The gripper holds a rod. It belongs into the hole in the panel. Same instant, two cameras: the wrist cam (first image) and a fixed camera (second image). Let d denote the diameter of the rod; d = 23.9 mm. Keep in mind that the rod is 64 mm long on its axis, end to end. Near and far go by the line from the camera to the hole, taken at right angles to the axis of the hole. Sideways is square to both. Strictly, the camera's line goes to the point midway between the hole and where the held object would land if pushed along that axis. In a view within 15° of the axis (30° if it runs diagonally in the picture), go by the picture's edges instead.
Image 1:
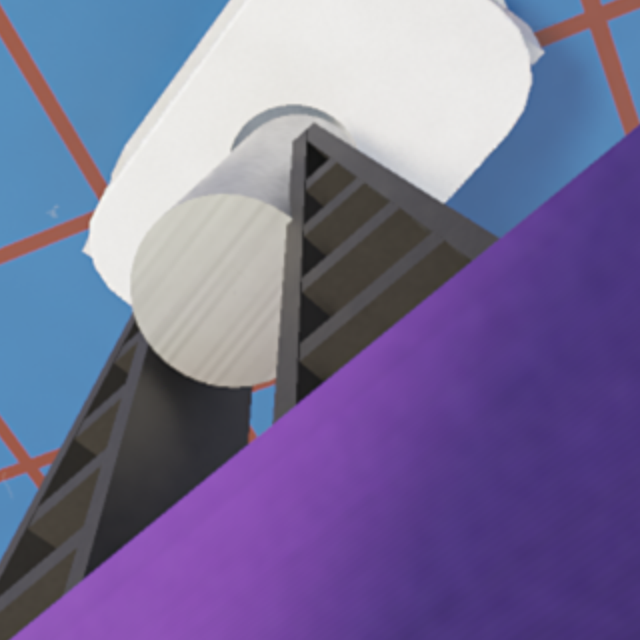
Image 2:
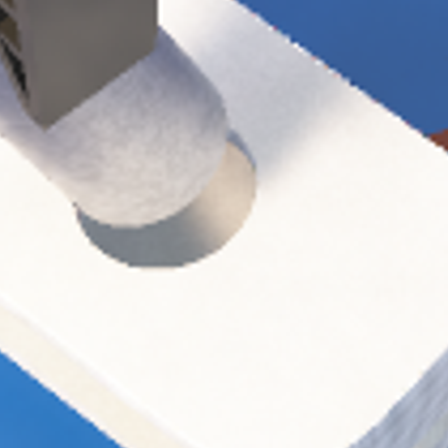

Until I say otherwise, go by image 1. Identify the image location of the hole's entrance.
x=294, y=165
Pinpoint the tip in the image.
x=299, y=181
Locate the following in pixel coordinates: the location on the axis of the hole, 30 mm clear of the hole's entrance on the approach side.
x=287, y=243
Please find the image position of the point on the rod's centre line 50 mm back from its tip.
x=249, y=258
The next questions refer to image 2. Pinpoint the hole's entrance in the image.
x=165, y=188
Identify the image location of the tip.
x=142, y=142
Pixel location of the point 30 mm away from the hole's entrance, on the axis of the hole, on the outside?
x=124, y=67
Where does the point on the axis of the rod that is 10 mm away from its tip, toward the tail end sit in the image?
x=110, y=109
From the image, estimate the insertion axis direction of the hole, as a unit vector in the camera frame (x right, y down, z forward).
[0.01, 0.46, 0.89]
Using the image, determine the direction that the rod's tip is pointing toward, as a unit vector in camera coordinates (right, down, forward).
[0.26, 0.37, 0.89]
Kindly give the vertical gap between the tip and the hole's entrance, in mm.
9.7 mm
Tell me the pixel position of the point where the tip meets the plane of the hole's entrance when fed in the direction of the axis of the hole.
x=155, y=179
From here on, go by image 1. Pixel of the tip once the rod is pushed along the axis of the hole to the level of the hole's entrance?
x=301, y=158
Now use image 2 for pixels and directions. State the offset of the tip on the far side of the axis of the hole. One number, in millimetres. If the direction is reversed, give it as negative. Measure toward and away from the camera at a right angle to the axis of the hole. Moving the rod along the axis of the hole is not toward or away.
+1.7
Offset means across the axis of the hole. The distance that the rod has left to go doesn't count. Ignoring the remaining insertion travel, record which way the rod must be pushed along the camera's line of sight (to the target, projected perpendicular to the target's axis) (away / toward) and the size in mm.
Toward, 1.7 mm
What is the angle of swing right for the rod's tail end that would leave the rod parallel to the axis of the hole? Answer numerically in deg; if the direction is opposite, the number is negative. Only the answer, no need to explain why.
+15
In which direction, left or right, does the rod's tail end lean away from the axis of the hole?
left
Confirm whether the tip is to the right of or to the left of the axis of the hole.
left
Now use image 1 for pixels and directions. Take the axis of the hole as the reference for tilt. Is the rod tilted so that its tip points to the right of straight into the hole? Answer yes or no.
yes
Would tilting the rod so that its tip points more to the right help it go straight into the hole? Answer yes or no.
no
